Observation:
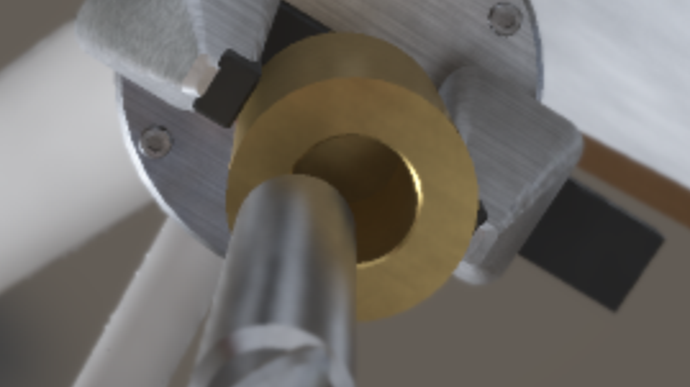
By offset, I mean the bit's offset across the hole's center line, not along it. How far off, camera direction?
0.9 mm too close to the camera.

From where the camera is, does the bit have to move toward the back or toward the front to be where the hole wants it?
back

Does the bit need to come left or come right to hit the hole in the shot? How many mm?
Right, 5.7 mm

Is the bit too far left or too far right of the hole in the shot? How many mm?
Left, 5.7 mm

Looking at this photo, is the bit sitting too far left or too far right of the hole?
It's sitting too far left.

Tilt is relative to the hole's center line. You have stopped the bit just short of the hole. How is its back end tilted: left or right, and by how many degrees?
Left, 2°
